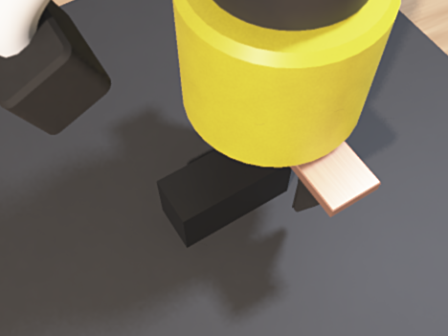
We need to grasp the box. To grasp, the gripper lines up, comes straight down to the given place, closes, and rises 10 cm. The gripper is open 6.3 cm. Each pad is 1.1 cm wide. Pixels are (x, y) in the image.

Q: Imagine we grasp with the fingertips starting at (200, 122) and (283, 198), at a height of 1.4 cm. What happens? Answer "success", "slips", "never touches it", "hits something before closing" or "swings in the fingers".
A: success
